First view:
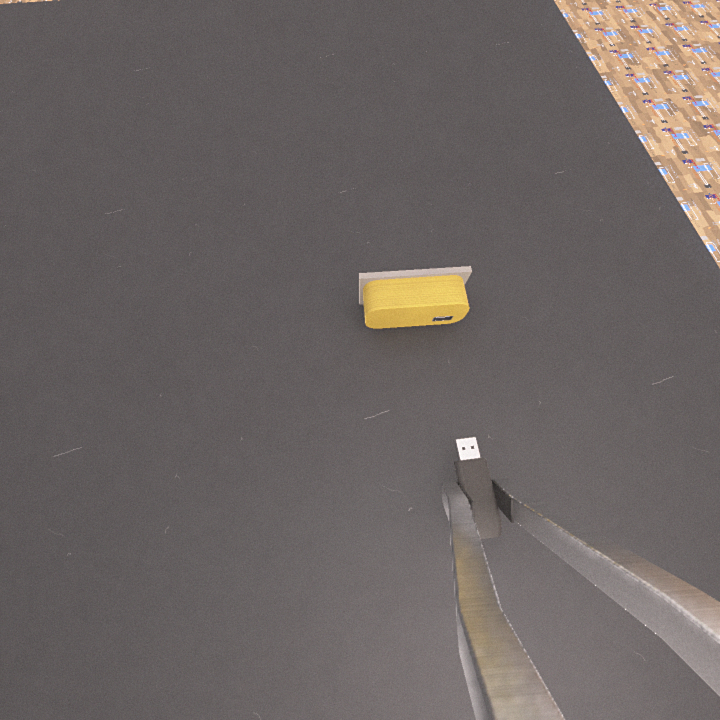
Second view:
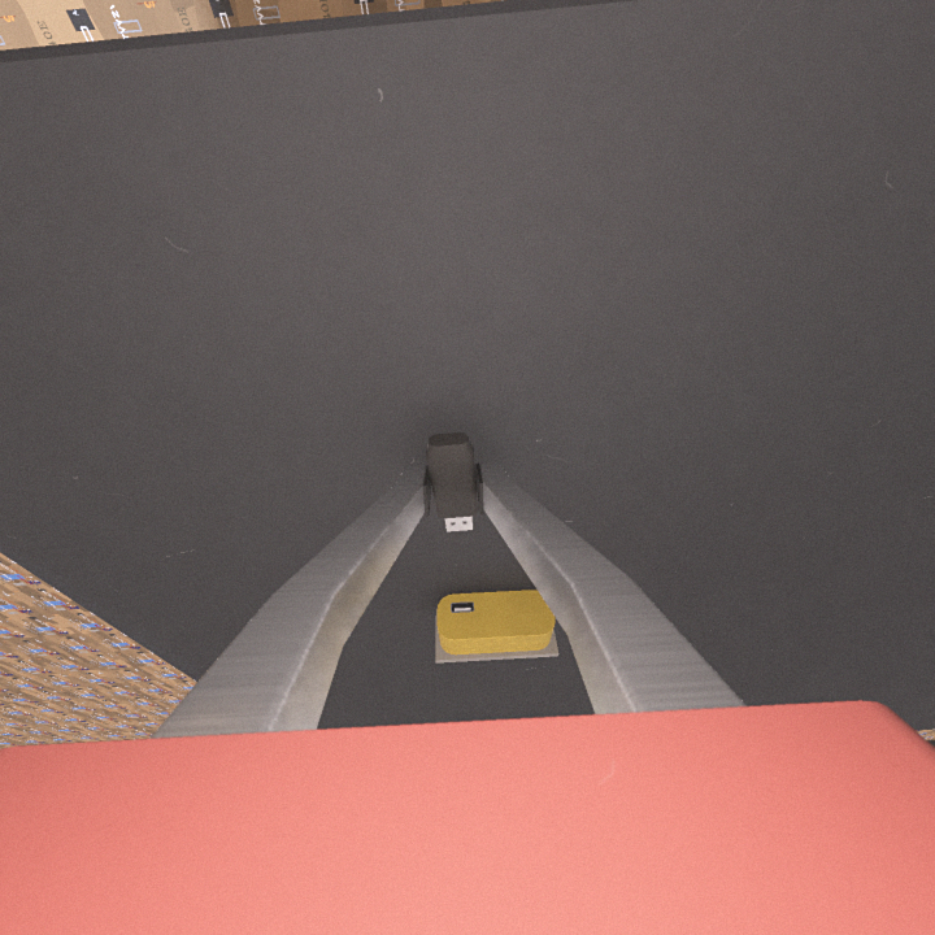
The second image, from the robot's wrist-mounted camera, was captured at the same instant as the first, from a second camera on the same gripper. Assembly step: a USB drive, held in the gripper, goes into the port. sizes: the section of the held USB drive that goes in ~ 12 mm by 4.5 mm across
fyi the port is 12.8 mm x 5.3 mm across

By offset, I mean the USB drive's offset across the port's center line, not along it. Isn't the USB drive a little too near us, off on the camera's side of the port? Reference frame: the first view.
Yes

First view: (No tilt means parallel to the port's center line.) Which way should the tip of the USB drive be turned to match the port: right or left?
Right
